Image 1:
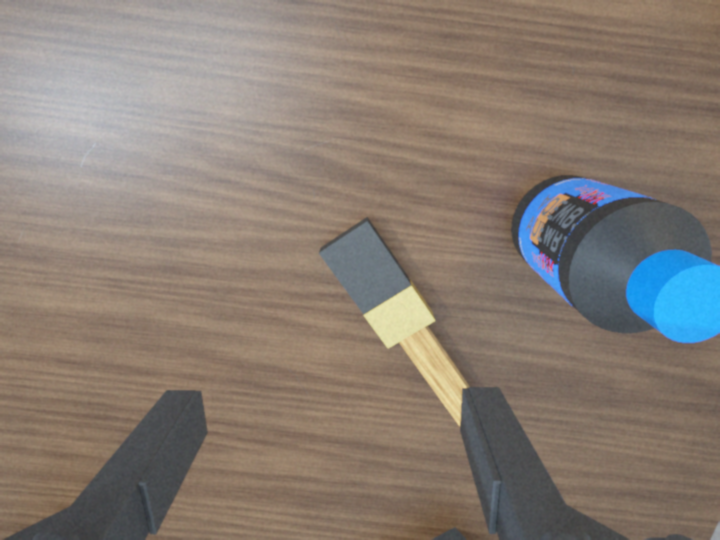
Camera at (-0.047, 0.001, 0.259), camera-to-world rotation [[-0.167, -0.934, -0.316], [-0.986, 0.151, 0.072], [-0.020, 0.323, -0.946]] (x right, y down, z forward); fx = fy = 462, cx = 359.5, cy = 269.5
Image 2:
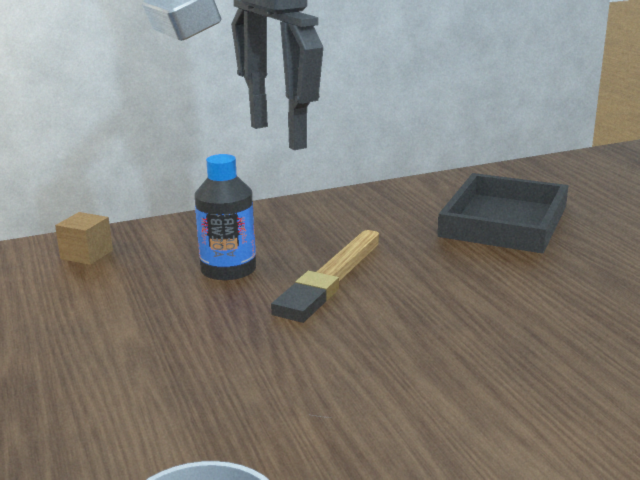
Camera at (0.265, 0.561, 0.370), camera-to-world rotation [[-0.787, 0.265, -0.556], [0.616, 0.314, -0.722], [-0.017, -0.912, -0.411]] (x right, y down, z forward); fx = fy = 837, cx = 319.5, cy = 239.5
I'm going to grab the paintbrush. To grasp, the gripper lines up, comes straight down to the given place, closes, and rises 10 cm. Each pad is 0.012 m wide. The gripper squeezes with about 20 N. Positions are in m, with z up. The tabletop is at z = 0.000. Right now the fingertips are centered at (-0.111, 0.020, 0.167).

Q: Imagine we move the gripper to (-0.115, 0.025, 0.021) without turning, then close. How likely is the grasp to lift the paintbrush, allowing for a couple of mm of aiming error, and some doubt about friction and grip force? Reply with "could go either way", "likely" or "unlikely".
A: unlikely
